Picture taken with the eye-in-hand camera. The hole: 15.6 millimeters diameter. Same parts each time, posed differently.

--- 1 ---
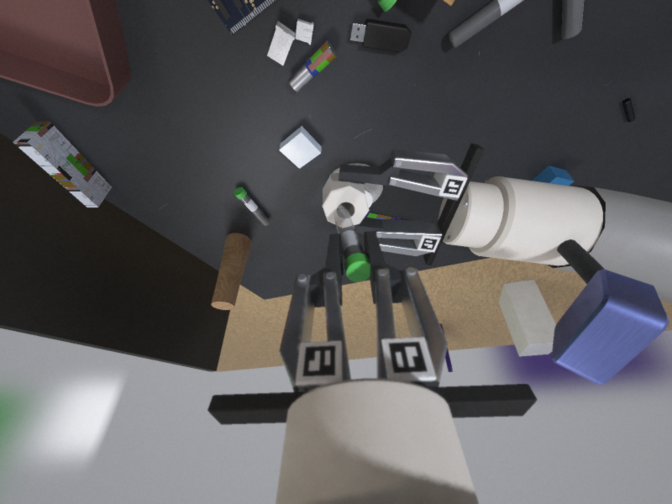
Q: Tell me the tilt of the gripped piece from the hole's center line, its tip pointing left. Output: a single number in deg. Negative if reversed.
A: 6
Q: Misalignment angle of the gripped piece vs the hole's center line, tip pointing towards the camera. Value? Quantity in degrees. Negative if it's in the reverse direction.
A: -3
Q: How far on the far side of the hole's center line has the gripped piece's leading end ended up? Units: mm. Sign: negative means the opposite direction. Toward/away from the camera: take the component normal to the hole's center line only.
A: 2.2
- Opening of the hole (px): (345, 210)
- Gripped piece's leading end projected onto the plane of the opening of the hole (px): (341, 213)

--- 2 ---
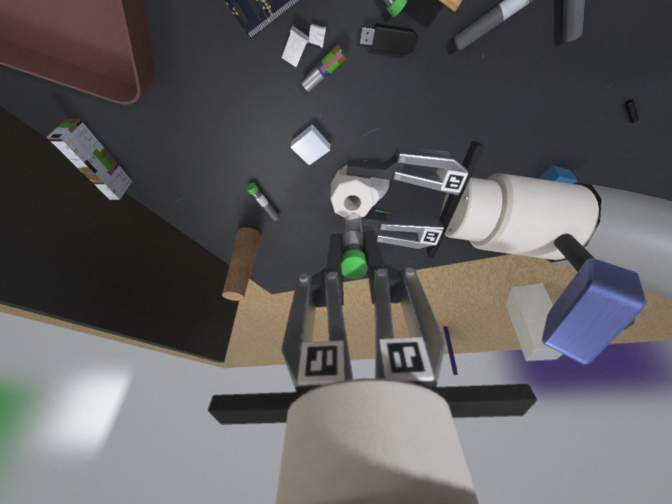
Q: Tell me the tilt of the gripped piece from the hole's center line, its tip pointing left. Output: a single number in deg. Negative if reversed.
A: -2
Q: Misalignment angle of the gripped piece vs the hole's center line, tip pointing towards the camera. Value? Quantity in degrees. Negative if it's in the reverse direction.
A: -9
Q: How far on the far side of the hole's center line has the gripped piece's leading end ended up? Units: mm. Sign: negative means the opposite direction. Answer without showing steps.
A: 4.8
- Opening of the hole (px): (352, 203)
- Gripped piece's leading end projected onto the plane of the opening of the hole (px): (352, 207)

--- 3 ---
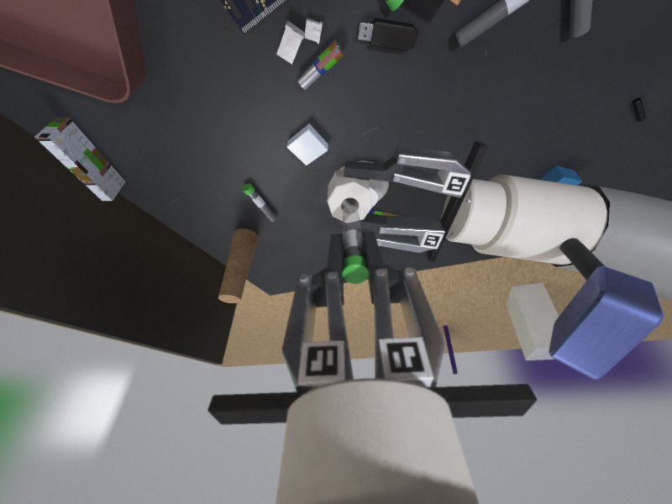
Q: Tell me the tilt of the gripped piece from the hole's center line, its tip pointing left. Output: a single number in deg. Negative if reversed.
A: 0
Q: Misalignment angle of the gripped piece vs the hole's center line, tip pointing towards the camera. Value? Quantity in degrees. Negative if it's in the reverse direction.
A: 0
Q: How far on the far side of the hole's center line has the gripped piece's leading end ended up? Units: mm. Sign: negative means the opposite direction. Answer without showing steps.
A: 0.0
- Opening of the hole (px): (350, 205)
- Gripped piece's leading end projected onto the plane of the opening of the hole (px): (350, 205)

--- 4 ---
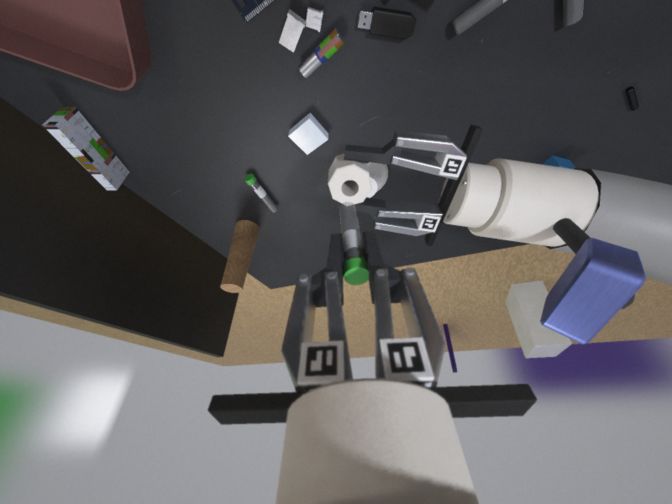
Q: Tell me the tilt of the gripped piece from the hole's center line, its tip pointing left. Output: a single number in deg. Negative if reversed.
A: 2
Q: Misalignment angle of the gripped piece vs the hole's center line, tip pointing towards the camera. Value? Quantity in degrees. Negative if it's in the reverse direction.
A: 4
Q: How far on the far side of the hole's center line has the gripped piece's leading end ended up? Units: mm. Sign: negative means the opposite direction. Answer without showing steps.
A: 5.4
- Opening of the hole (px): (350, 188)
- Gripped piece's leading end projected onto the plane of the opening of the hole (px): (346, 194)

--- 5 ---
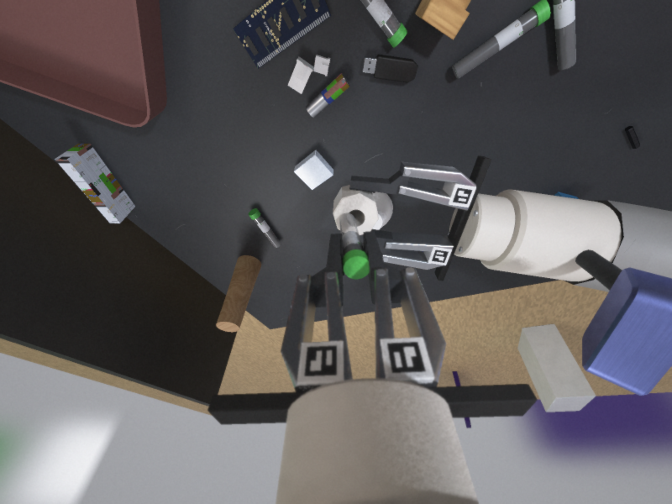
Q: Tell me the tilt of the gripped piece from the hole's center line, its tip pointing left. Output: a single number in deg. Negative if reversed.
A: 3
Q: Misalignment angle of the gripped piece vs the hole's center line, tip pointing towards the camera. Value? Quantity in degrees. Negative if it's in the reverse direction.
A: 0
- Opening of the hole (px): (355, 218)
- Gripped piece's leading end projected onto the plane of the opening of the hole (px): (346, 219)
